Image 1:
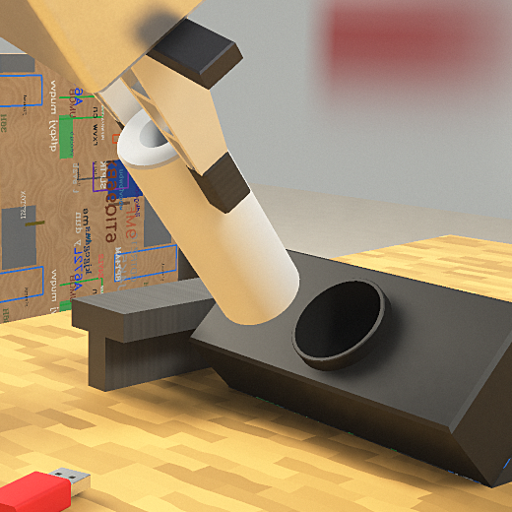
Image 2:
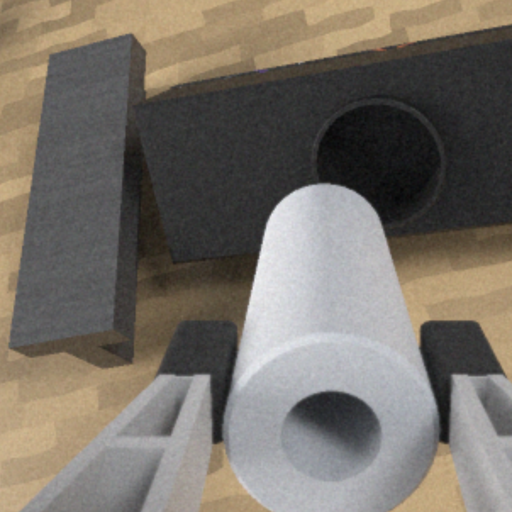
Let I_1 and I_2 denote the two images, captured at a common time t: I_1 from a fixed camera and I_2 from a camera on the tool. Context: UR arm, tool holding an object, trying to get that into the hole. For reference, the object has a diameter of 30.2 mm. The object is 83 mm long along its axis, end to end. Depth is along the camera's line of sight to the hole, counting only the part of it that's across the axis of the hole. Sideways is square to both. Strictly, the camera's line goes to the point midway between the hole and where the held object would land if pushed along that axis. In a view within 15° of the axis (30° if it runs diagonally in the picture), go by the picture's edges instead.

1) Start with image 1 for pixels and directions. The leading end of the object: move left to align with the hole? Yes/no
no
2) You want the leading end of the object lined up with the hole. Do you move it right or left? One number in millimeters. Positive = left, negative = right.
-15.2
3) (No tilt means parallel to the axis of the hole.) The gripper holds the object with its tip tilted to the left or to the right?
The tip is tilted to the left.
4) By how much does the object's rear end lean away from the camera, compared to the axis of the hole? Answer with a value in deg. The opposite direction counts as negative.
-10
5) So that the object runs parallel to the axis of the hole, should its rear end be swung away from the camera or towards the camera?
away
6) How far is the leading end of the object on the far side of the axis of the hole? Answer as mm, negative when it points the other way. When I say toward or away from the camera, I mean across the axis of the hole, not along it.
7.5
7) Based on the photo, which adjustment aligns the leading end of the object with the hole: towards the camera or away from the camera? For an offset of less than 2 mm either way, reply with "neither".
towards
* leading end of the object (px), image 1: (259, 289)
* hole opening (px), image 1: (337, 318)
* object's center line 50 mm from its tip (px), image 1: (203, 199)
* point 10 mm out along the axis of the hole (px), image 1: (323, 301)
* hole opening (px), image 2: (377, 165)
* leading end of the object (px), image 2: (324, 241)
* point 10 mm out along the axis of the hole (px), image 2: (374, 175)
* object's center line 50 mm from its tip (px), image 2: (327, 329)
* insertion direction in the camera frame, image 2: [0.18, -0.26, 0.95]
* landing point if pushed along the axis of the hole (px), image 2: (339, 208)
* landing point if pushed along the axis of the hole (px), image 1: (296, 334)
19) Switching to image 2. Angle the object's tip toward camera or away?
toward
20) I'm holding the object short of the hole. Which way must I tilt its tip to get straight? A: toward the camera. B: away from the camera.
A
